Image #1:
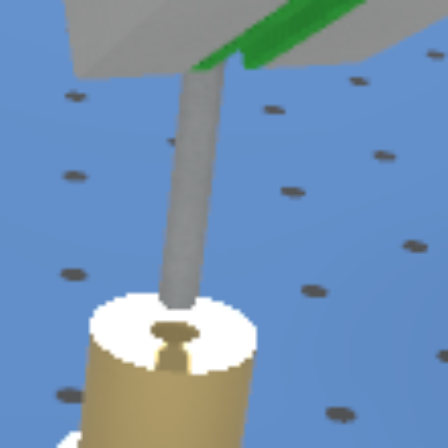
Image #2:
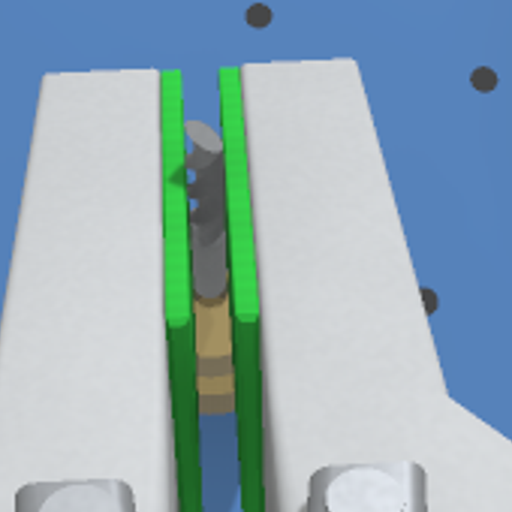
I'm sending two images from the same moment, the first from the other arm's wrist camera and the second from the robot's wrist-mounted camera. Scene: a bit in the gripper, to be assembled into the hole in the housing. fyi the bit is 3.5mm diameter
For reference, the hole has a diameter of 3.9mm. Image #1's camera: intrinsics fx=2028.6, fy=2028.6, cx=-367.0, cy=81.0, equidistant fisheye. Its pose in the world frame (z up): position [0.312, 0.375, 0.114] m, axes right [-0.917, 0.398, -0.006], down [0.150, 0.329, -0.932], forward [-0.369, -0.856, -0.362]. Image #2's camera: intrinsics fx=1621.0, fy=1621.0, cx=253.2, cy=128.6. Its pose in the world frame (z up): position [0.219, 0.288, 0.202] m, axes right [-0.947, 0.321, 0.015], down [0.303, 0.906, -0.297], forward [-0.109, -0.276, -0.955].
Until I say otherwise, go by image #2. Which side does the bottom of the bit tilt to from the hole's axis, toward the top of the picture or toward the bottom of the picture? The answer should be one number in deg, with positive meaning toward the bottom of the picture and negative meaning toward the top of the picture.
0

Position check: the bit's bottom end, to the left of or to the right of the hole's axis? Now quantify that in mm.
0.0 mm
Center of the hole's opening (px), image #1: [174, 331]
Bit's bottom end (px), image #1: [177, 304]
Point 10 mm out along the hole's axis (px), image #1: [186, 227]
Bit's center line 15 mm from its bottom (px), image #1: [195, 145]
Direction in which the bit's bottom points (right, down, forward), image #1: [0.00, 0.93, 0.36]
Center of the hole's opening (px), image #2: [209, 288]
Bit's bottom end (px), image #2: [209, 282]
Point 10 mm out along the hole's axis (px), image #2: [208, 268]
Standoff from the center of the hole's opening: 2.5 mm
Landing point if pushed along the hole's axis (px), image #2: [210, 287]
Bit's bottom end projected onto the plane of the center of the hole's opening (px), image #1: [174, 330]
